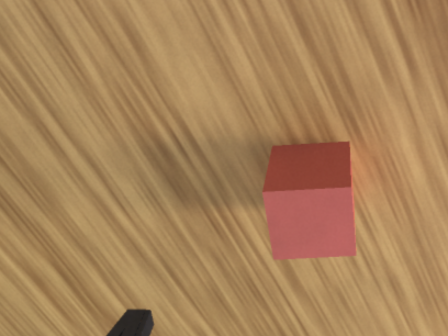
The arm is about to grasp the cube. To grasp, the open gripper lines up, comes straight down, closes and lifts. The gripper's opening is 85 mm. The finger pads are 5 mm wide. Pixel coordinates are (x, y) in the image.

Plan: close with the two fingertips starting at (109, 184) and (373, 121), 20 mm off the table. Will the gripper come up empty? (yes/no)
yes
